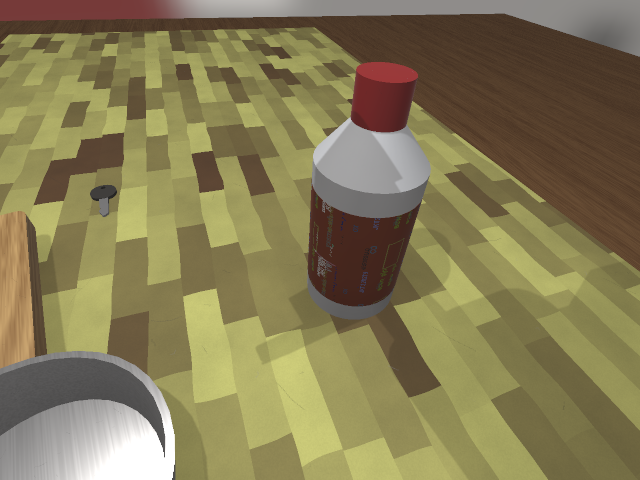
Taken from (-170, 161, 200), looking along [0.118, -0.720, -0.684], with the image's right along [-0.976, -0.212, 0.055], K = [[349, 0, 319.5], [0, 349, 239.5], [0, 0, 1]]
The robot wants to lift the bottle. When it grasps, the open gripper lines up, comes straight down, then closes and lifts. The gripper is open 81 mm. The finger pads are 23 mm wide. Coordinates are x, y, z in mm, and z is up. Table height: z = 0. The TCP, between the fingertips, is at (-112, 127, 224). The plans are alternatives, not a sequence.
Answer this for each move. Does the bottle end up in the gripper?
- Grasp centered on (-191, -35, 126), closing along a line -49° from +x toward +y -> No
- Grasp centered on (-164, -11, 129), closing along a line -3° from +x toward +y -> Yes
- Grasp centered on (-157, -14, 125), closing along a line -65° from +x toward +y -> Yes
